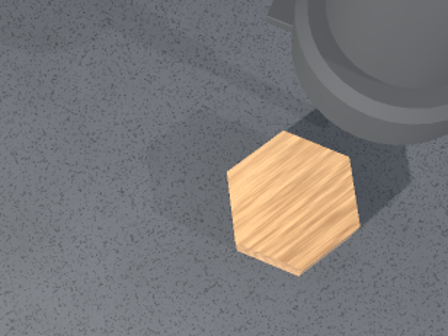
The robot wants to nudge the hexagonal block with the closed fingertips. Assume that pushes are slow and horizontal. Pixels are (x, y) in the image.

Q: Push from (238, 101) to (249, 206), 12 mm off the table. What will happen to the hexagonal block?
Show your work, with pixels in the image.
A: In the image, it goes mostly down.
The center of mass is at (291, 205).
The push's line passes left of the center of mass.
Pushing down, left of the center of mass, turns it counterclockwise.
Answer: It slides, and turns counterclockwise by about 30° (seen from above).
